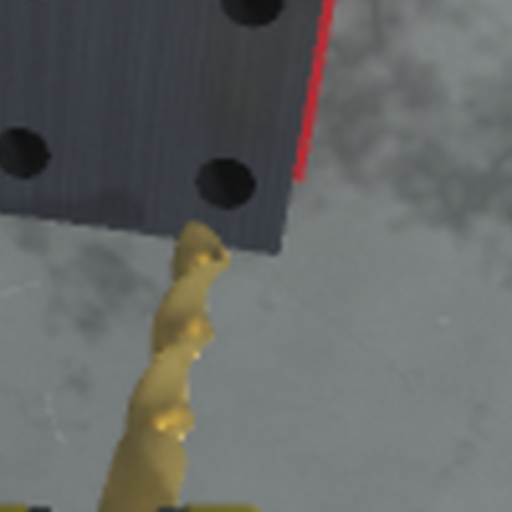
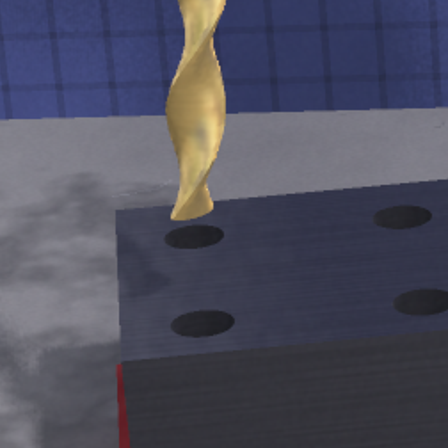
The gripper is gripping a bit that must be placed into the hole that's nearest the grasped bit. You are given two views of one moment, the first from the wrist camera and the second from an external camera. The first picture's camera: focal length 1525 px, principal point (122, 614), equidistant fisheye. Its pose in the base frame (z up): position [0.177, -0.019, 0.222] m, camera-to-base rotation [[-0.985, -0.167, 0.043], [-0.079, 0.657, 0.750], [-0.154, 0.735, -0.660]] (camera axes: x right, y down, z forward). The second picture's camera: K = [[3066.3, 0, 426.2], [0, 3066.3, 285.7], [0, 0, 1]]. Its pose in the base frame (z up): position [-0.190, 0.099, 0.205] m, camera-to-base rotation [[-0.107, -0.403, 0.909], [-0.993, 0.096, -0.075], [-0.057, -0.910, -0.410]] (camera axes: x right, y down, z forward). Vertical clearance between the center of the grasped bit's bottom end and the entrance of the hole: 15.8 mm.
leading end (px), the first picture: (206, 243)
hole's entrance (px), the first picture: (225, 183)
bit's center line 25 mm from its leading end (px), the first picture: (182, 334)
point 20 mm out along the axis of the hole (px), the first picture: (210, 261)
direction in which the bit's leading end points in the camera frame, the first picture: [0.16, -0.65, 0.75]
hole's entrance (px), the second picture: (202, 323)
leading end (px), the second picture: (192, 212)
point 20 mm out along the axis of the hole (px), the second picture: (189, 185)
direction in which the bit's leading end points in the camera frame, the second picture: [-0.06, 0.92, 0.38]
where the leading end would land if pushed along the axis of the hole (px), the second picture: (202, 320)
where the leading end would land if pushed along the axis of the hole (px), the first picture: (218, 182)

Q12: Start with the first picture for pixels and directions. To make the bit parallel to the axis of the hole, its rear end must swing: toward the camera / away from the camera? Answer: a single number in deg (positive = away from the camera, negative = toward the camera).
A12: 7

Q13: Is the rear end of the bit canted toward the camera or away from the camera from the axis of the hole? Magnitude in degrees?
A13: 7° toward
